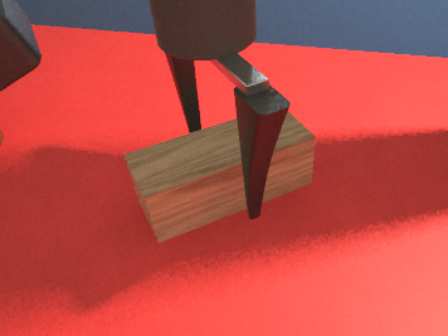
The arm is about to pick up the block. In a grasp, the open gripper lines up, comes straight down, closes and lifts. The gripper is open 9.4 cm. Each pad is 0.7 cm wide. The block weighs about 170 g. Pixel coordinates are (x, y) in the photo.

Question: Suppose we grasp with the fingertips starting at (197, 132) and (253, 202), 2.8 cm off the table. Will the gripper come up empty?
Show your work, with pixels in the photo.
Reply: Way in: clear.
The fingers overlap it by 1.7 cm from their tips.
Width at the pads: 4.9 cm
Once gripped, the pads press on it head-on.
Weight: about 170 g
Center of mass: (222, 169), 0.2 cm horizontally from the middle of where it's gripped
The pads can hold that.
Answer: No
